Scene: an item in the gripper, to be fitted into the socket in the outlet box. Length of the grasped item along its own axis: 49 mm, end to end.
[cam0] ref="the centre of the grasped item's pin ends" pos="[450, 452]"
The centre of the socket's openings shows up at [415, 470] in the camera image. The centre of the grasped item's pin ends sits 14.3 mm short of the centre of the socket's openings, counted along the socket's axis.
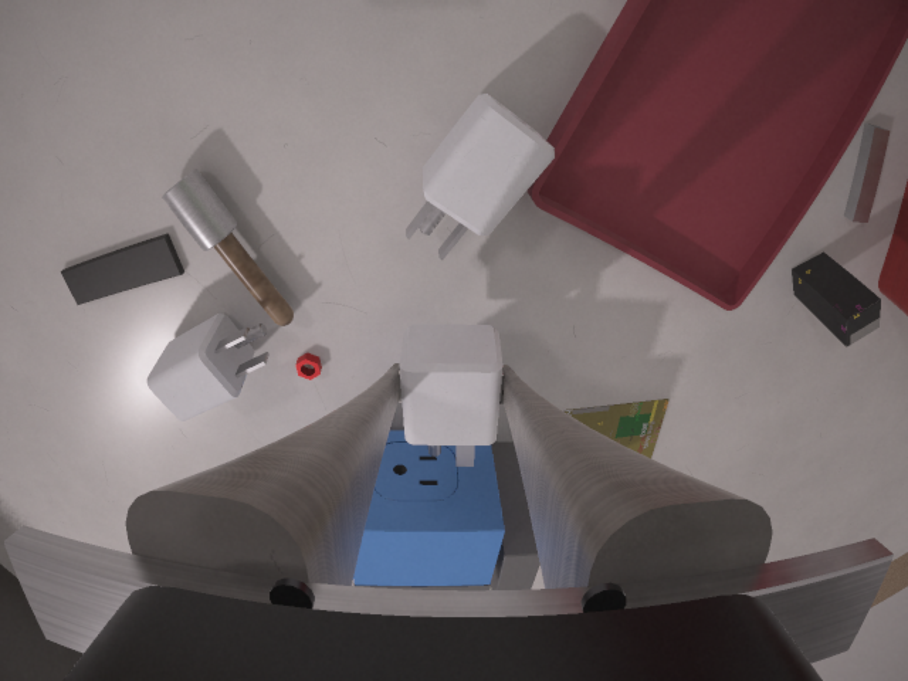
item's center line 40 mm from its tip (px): [451, 366]
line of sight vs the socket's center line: 41 degrees
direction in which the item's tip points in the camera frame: [-0.01, 0.83, 0.56]
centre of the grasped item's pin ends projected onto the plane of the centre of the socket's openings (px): [448, 477]
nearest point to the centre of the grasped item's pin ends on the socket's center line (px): [416, 445]

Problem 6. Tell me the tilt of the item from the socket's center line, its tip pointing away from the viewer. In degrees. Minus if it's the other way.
0

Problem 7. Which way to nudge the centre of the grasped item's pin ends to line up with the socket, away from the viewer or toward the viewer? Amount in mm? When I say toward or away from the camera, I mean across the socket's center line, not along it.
away, 3 mm

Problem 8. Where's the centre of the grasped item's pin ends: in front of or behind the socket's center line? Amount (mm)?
in front, 3 mm

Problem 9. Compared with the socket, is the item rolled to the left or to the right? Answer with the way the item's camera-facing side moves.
left

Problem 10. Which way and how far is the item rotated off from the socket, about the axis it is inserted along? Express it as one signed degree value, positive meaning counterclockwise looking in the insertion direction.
-4°
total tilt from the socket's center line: 4 degrees
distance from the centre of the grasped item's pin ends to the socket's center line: 13 mm
